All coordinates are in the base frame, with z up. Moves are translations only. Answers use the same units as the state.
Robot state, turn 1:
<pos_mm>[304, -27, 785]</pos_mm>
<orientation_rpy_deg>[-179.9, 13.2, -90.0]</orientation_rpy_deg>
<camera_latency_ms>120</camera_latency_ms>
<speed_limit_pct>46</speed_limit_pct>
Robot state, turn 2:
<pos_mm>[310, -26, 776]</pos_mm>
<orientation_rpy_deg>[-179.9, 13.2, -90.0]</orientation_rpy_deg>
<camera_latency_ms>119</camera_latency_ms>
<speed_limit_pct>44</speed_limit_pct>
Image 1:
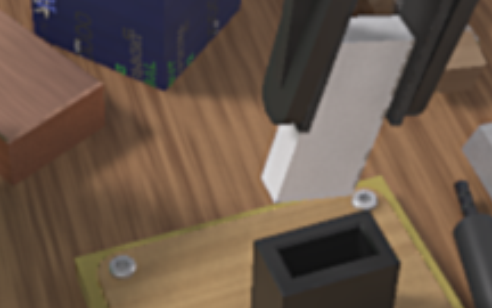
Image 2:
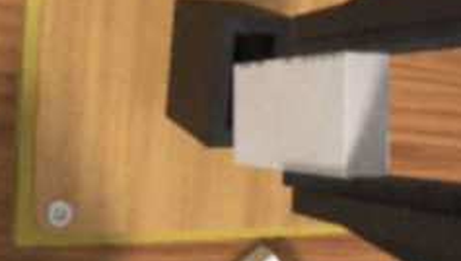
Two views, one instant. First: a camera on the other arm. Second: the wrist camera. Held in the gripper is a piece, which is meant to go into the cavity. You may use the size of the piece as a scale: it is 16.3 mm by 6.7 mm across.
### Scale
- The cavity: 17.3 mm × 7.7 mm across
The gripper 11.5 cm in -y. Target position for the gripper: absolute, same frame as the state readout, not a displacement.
[310, -141, 776]
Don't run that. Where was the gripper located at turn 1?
[304, -27, 785]
